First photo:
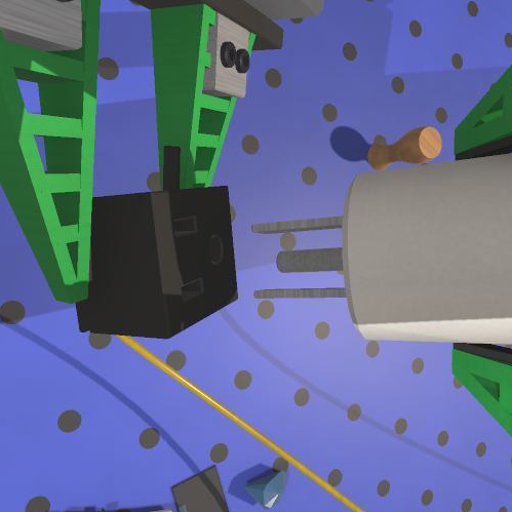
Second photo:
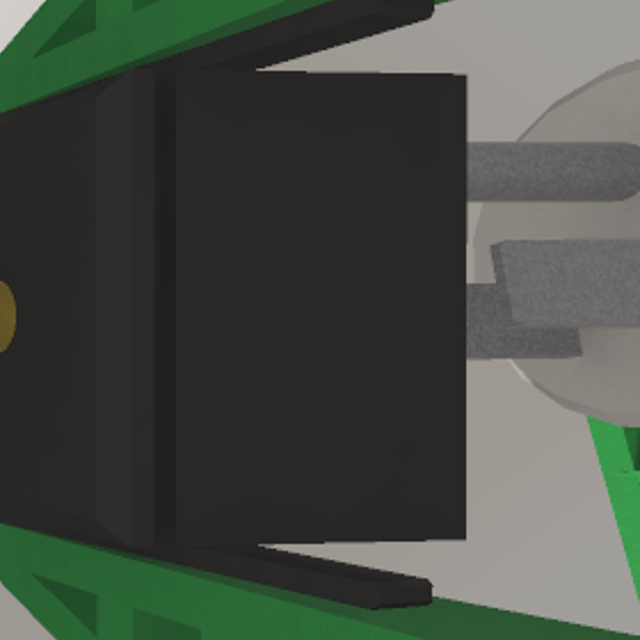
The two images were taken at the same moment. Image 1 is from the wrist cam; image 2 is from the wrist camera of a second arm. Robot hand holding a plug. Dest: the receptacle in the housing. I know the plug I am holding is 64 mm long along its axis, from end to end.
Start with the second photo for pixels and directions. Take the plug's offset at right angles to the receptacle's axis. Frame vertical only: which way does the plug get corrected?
Toward the bottom

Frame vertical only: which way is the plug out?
Toward the top

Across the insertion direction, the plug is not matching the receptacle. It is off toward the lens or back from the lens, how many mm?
Back from the lens, 3.3 mm.

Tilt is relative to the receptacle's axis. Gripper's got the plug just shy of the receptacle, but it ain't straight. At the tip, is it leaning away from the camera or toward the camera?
Away

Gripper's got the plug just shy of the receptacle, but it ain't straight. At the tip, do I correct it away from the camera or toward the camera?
Toward
